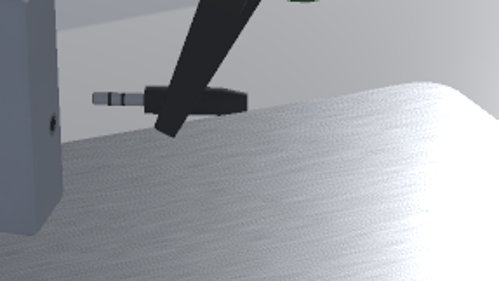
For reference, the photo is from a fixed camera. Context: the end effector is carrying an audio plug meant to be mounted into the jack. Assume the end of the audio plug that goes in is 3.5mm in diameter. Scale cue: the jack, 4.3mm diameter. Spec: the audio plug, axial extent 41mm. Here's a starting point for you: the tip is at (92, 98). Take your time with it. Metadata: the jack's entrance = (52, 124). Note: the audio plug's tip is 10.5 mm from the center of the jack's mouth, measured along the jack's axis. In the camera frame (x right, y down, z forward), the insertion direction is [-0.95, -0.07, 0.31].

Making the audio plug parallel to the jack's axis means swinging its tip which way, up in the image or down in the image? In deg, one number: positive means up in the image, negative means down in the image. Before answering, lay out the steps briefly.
Tip at (92, 98)
30 mm back along its center line: (206, 101)
If it were straight, that would be at (203, 109)
The difference has a component of 8.6 px up in the image
At about 3.85 px/mm, that's 8.6 / 3.85 = 2.2 mm
Its tail end leans asin(2.2 / 30) = 4° that way, so its tip points down in the image
So: +4
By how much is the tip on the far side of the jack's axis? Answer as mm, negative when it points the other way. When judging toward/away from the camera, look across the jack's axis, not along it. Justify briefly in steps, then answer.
Tip at (92, 98), jack at (52, 124)
Gap along the axis ≈ 10.5 mm
Pushed straight in, it lands at (54, 94)
Its miss has a component of 1.0 px closer to the camera
Scale that way ≈ 1.15 px/mm
Offset = 1.0 / 1.15 = 0.9 mm
So: -0.9
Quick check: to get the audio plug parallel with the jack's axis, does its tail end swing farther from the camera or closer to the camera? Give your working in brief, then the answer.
If it were straight, the audio plug would be seen about 74° from end-on
It's seen about 83° from end-on
Its tail end leans 83 - 74 = 9° farther from the camera, so its tip points closer to the camera
So: Closer
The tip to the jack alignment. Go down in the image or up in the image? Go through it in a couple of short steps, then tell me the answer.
Tip at (92, 98), jack at (52, 124)
Gap along the axis ≈ 10.5 mm
Pushed straight in, it lands at (54, 94)
Its miss has a component of 29.6 px up in the image
Scale that way ≈ 3.76 px/mm
Offset = 29.6 / 3.76 = 7.9 mm
So: Down
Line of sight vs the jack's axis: 72°
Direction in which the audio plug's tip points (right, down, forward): [-0.99, -0.01, 0.16]
